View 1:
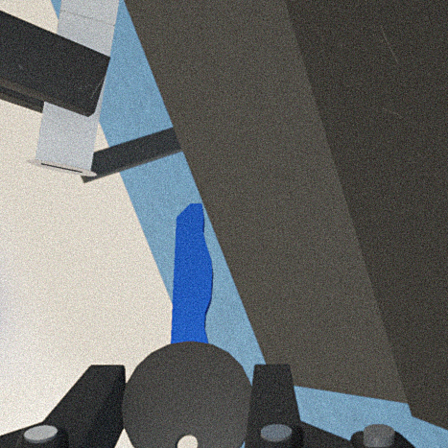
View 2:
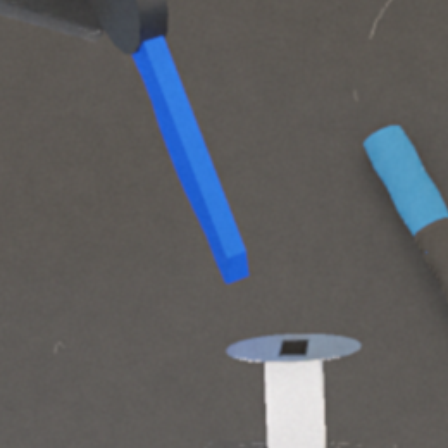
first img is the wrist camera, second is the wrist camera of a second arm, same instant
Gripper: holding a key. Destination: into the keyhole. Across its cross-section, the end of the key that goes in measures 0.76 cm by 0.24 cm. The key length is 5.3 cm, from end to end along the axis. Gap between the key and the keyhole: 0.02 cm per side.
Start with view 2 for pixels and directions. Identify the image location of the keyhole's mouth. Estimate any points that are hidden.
[294, 347]

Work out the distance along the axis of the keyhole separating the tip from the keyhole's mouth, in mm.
2.9

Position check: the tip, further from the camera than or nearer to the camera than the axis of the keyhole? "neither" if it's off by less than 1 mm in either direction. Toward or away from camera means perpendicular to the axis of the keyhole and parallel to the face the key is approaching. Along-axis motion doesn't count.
further

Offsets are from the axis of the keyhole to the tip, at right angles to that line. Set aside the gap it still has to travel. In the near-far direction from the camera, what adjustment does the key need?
Move it nearer the camera.

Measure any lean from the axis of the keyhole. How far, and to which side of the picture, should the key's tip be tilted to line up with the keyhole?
18° to the left

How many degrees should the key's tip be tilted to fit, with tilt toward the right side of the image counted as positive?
-18°

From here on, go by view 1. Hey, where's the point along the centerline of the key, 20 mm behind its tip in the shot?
[193, 300]

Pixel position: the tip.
[196, 205]

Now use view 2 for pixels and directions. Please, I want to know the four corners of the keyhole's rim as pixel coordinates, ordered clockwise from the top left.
[282, 340], [309, 339], [306, 355], [278, 356]

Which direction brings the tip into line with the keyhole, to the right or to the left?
right

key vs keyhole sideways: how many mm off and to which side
5.9 mm, left

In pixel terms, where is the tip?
[237, 279]

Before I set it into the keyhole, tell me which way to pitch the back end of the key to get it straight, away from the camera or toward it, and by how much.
Toward the camera by 4°

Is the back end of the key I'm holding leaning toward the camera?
No.

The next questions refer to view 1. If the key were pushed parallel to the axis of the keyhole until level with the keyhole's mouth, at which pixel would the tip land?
[199, 191]

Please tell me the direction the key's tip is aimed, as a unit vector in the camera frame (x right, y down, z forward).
[-0.01, -0.95, 0.31]

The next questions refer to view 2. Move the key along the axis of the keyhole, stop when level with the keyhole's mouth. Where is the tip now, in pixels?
[238, 303]

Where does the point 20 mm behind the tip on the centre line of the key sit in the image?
[175, 119]

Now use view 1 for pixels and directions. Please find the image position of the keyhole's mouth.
[61, 167]

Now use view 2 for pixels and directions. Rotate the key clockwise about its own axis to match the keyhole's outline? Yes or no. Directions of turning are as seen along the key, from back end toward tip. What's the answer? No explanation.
yes

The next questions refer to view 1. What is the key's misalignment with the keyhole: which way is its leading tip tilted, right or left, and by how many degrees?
Left, 5 degrees
